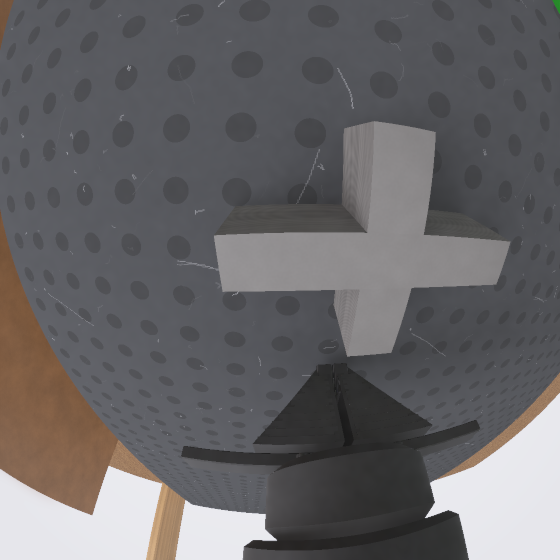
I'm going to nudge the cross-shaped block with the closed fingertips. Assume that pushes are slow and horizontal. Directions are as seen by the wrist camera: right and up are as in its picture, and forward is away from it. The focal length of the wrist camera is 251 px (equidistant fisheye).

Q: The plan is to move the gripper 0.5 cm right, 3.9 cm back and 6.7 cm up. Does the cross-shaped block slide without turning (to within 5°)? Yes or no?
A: Yes
